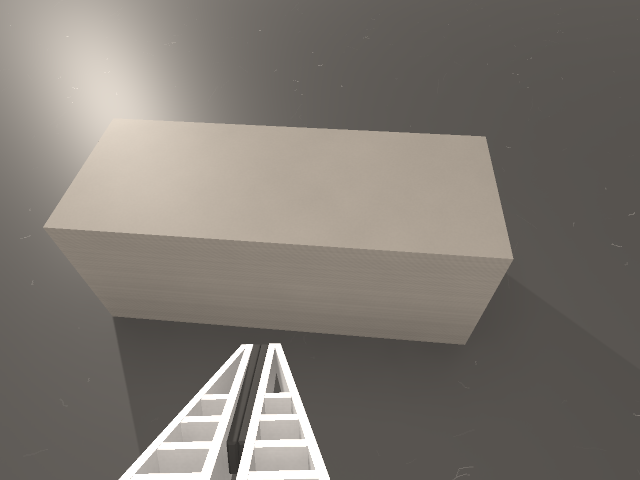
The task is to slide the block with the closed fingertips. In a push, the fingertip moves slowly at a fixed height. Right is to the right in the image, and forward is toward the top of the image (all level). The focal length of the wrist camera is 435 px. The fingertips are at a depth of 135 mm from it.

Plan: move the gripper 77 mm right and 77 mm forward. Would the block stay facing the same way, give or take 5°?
No.

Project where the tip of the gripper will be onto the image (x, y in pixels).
(460, 182)
